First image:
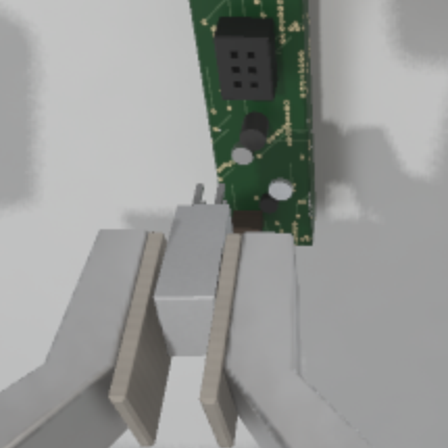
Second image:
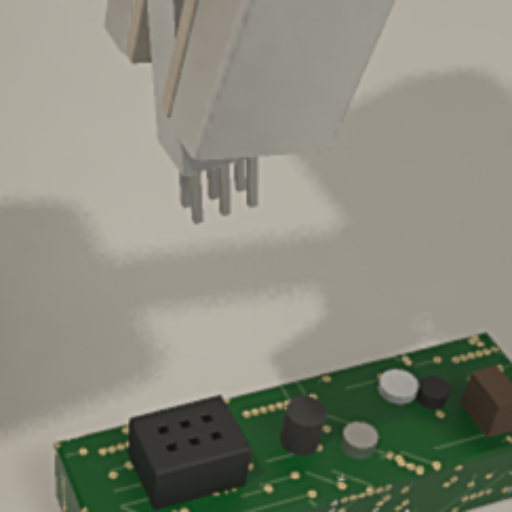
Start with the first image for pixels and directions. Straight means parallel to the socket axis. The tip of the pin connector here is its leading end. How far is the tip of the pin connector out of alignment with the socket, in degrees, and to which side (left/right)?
2.1 degrees, left

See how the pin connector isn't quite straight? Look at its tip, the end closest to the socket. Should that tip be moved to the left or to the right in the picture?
Right

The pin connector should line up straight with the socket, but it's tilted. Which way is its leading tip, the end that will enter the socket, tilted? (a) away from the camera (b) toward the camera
a

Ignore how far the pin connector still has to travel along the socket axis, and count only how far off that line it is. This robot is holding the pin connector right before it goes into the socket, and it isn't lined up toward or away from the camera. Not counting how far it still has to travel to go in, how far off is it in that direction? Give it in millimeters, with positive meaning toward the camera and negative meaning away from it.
-0.7 mm

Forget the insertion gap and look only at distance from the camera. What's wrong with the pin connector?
Too far from the camera.
